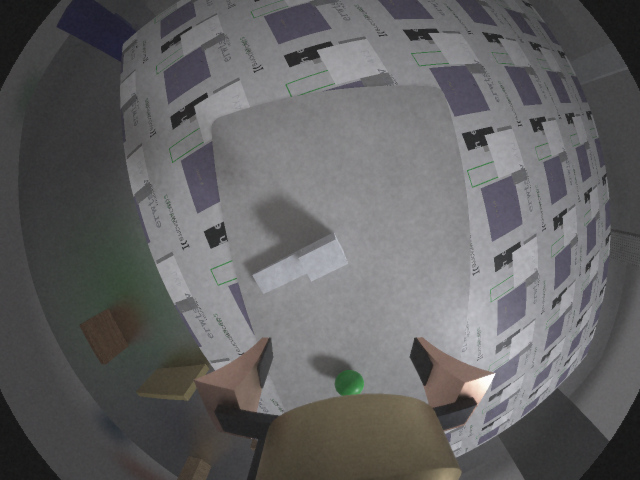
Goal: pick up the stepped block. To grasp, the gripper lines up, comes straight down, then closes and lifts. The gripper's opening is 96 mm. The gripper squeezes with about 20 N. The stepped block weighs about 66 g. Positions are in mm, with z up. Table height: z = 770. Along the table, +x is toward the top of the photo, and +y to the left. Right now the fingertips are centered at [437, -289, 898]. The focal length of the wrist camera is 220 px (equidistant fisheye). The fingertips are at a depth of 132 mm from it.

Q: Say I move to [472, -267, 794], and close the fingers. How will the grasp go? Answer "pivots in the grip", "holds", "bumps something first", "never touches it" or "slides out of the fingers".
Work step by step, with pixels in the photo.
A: Open fingertips: [272, 259] and [362, 262]
Their height above the table: 24 mm
Way in: clear.
The fingers overlap it by 26 mm from their tips.
Width at the pads: 46 mm
Once gripped, the pads press on it about 10° from head-on.
Weight: about 66 g
Center of mass: [309, 260], 15 mm horizontally from the middle of where it's gripped
The pads can hold that.
Answer: holds

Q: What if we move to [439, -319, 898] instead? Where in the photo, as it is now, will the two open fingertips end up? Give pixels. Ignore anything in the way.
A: [316, 347] and [448, 339]

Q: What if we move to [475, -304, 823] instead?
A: [303, 264] and [404, 266]
